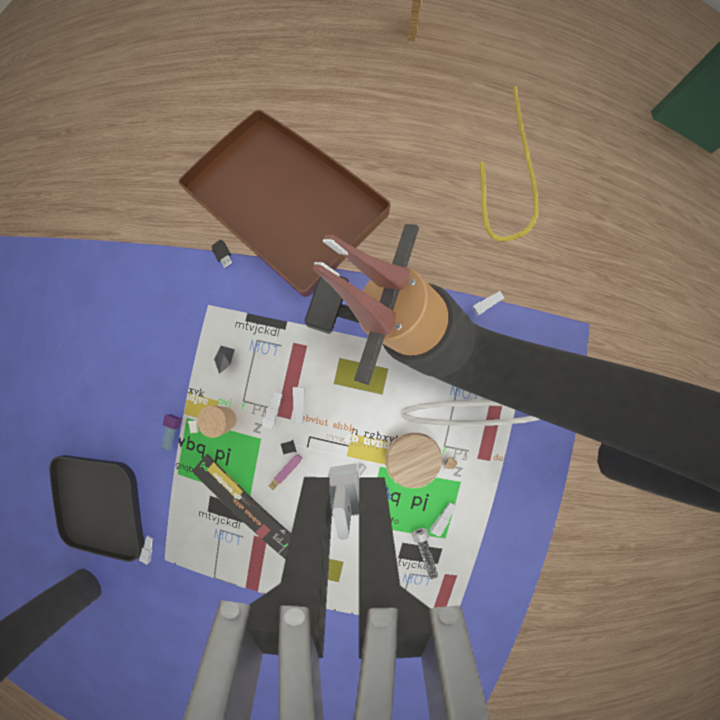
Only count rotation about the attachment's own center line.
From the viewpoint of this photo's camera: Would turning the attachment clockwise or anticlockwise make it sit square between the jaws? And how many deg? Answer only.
Clockwise, 9°

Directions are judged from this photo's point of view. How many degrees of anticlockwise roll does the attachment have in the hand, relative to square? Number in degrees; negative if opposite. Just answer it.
9
